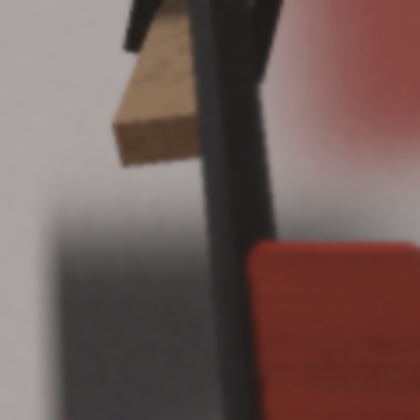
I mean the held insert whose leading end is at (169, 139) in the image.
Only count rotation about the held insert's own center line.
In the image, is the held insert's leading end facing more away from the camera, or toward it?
toward
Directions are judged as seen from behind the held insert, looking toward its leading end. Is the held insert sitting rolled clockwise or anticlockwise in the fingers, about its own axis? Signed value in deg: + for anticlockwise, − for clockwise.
-24
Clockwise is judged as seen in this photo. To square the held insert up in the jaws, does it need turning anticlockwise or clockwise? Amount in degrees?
clockwise, 24°
